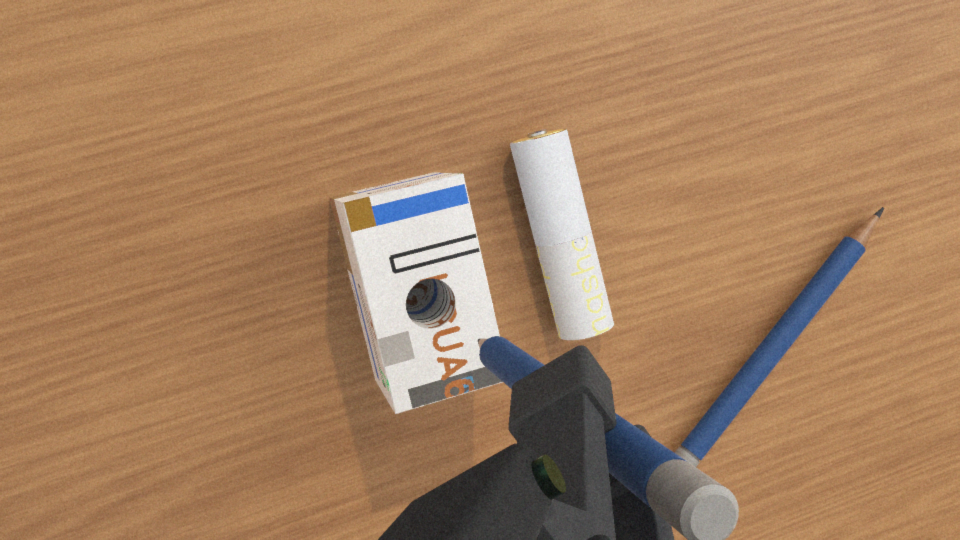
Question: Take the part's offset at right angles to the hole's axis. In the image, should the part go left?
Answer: Yes

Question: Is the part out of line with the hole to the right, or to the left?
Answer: right

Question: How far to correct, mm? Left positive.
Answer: 11.1 mm

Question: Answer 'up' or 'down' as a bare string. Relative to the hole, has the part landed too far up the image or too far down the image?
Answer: down

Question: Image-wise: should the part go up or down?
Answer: Up

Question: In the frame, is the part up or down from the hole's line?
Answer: It's down from the line in the frame.
